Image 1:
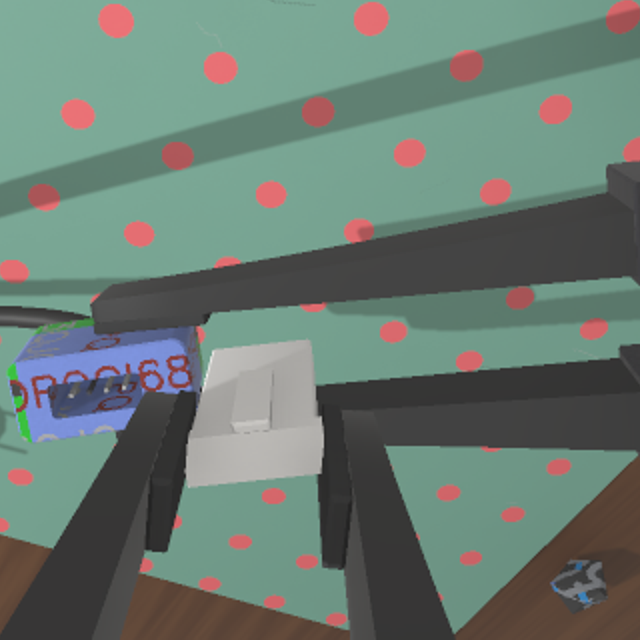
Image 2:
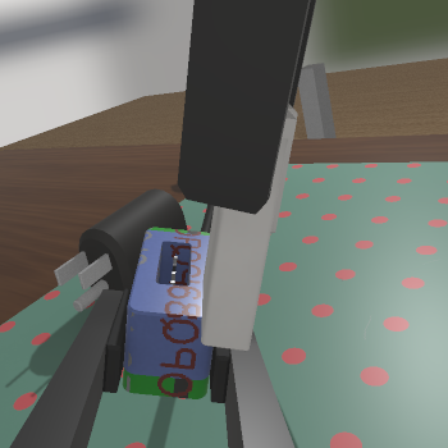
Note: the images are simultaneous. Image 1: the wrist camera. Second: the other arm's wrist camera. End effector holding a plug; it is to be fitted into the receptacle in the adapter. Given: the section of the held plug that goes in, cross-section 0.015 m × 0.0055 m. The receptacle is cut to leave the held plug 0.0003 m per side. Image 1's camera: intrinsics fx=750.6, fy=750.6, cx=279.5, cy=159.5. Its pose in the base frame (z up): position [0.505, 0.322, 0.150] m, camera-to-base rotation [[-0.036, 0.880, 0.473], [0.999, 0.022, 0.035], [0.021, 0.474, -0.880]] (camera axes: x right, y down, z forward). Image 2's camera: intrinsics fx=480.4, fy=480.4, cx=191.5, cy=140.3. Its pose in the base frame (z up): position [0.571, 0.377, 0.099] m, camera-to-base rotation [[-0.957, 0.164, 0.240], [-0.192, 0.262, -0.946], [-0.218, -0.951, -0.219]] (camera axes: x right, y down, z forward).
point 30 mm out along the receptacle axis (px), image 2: (189, 109)

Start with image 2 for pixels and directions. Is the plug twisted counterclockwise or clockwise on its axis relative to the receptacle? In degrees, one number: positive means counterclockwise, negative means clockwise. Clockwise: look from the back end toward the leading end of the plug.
-1
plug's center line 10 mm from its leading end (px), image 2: (235, 239)
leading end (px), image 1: (263, 360)
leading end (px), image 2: (223, 311)
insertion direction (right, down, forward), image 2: [-0.10, 0.95, 0.28]
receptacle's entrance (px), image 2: (174, 261)

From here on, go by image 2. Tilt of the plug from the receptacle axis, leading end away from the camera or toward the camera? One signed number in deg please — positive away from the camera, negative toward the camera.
-2

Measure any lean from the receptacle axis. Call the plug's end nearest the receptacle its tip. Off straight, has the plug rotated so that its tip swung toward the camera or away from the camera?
Toward the camera

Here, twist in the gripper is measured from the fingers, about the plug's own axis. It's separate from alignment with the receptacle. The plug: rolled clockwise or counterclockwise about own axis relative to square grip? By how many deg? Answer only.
counterclockwise, 12 degrees
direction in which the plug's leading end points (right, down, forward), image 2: [-0.13, 0.96, 0.24]
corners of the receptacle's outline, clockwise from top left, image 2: (162, 240), (191, 243), (189, 286), (155, 283)
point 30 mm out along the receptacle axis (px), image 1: (45, 508)
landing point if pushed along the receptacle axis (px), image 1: (263, 331)
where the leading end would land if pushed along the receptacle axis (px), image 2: (213, 381)
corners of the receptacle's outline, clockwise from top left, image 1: (45, 386), (138, 372), (145, 406), (53, 419)
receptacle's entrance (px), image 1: (95, 396)

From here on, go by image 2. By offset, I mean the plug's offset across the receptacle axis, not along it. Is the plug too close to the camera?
Yes.

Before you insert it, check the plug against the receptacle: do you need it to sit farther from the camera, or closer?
Farther

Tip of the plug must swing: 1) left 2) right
2

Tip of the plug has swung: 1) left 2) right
1

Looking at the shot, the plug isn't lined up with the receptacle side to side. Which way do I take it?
Left

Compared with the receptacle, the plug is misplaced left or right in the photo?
Right
